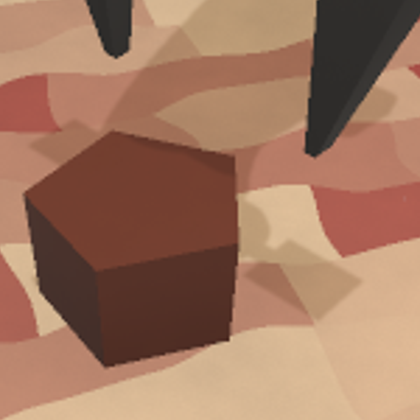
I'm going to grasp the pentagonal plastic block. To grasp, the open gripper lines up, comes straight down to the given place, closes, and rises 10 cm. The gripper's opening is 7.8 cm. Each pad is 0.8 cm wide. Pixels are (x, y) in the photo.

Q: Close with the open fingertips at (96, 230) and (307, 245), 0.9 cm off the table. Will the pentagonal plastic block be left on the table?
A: Yes.
